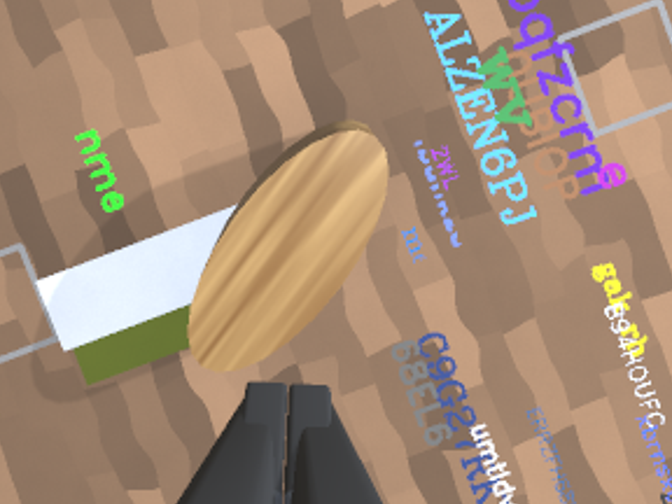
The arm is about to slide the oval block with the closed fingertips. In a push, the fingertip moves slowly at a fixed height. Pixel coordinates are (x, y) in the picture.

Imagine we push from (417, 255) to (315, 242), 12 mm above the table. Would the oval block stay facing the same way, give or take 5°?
Yes
